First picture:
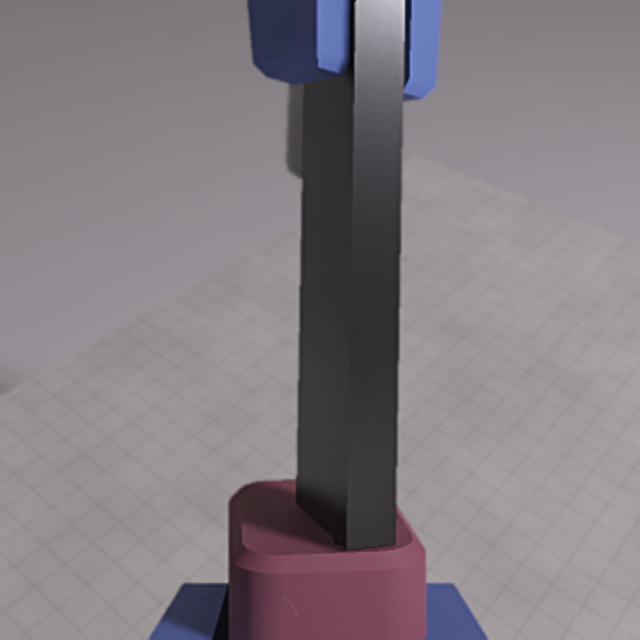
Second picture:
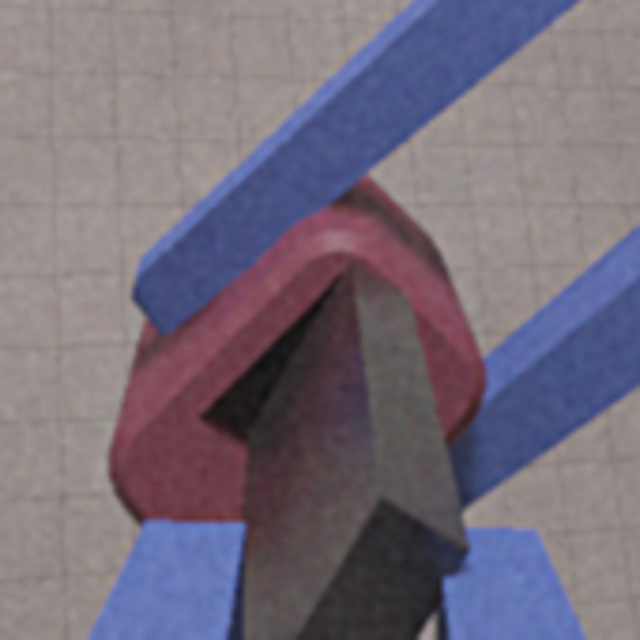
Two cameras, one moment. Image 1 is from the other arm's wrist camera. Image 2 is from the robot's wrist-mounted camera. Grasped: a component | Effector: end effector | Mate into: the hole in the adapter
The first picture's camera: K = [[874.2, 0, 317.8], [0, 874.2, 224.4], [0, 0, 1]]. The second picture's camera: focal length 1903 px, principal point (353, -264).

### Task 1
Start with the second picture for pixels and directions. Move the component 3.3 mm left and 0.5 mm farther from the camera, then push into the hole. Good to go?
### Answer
No. Roll the component 14° clockwise, as seen from its rear end. Then make that move, and guide it straight in.

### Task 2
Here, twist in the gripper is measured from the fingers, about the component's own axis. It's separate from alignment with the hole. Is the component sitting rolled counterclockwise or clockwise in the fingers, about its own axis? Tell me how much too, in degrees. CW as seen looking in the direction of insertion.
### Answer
Clockwise, 30°
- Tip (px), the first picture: (342, 523)
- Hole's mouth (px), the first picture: (352, 518)
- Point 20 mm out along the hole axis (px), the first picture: (351, 373)
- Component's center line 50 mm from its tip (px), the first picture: (348, 153)
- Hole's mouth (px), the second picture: (295, 370)
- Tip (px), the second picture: (328, 362)
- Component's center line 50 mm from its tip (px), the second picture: (339, 543)
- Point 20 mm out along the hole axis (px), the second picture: (298, 433)
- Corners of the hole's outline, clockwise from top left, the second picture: (342, 271), (393, 322), (249, 469), (197, 417)
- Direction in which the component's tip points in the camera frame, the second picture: [-0.03, 0.06, 1.00]
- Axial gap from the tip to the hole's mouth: 0.3 mm
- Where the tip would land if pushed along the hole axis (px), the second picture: (328, 361)
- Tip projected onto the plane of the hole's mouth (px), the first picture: (342, 525)
